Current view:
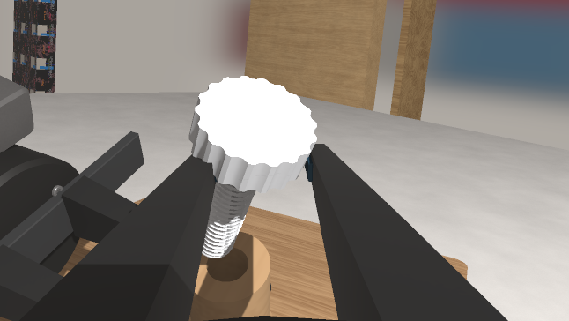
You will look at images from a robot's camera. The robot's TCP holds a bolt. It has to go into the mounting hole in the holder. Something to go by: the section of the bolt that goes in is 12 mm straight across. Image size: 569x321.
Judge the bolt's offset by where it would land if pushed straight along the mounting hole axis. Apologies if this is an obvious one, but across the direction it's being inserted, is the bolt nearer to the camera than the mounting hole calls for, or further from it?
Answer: further

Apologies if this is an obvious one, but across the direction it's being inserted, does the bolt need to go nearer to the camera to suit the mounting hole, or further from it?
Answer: nearer

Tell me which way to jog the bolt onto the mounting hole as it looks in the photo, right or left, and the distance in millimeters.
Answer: Right, 4 millimeters

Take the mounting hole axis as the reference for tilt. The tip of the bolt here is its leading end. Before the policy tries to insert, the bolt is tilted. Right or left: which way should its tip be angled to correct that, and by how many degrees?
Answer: Right, 13 degrees

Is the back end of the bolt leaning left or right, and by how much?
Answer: Right, 13°

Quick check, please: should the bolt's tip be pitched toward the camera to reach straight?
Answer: Yes

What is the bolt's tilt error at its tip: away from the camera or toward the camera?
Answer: The tip is off by 11° away from the camera.
